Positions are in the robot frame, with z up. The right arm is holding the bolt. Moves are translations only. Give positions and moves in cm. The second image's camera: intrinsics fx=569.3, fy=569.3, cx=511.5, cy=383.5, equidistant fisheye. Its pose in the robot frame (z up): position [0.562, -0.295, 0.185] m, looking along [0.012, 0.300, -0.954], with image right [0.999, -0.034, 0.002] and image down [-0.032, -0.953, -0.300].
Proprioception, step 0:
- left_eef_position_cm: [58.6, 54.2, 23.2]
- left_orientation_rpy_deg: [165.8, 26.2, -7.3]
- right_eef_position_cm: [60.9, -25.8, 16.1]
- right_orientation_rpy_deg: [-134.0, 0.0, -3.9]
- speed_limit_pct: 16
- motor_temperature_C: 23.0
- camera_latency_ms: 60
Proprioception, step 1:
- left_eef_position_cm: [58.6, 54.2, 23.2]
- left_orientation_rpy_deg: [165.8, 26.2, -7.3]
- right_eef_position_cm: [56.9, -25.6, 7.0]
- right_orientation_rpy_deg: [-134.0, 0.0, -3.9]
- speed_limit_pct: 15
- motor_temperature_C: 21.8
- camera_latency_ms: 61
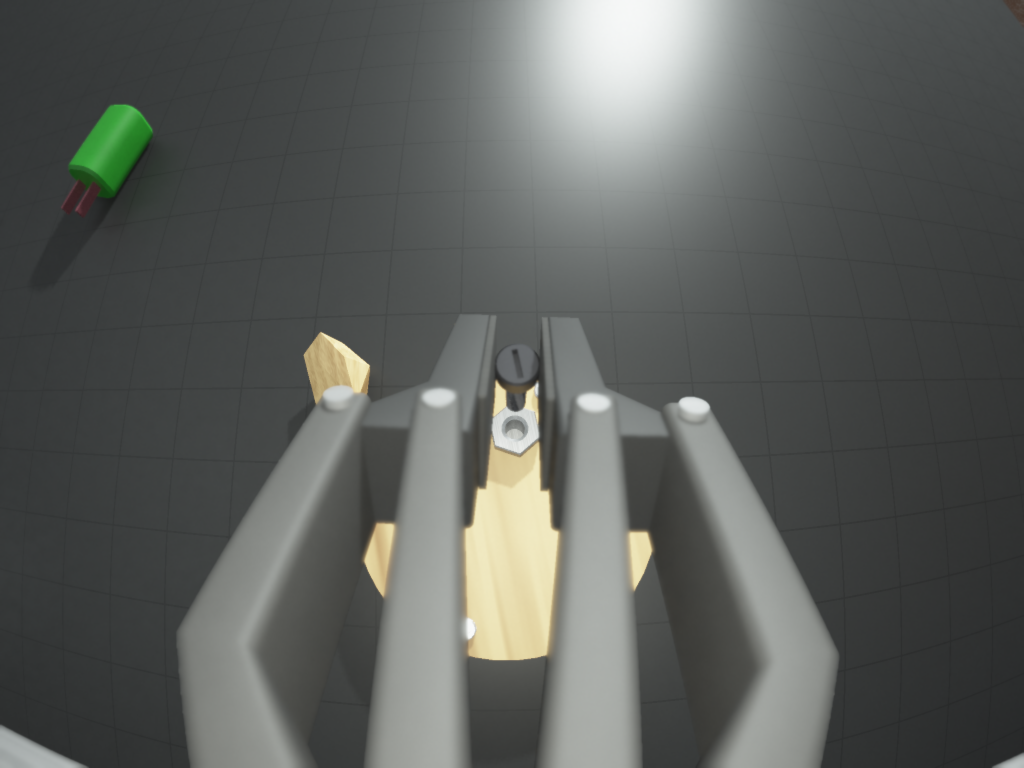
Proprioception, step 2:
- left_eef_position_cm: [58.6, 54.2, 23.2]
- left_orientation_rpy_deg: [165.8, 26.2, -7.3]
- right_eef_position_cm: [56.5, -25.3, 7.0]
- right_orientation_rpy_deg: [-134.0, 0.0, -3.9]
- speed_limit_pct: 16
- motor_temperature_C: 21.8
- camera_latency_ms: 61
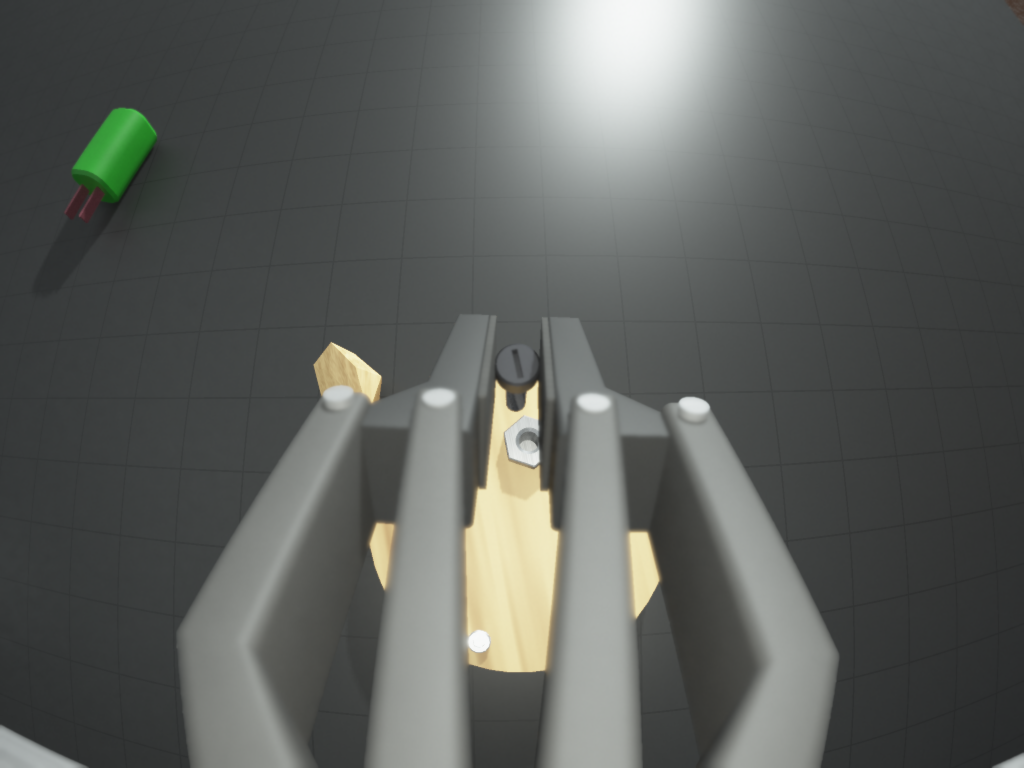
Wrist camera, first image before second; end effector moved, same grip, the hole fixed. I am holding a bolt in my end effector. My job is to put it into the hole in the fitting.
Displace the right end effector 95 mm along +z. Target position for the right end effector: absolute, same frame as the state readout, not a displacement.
[56.5, -25.3, 16.5]
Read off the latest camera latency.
61 ms
